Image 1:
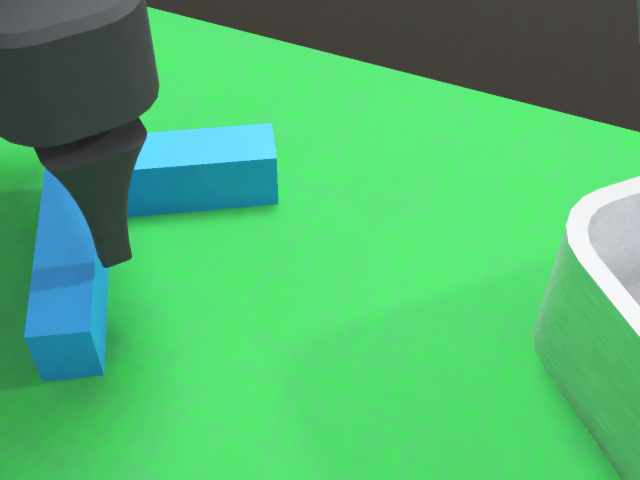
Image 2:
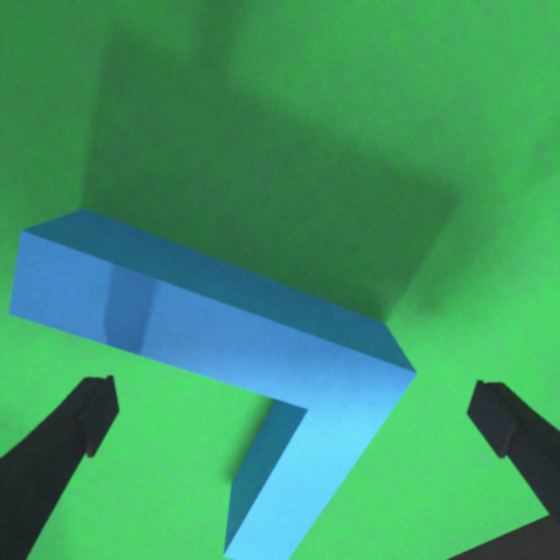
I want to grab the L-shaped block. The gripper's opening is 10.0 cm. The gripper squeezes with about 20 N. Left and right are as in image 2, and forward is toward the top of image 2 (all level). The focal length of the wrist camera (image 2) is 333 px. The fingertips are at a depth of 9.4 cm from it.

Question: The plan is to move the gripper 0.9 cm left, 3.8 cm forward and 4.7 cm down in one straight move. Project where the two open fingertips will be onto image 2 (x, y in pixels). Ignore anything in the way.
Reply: (126, 221) and (398, 229)

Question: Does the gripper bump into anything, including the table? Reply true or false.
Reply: true
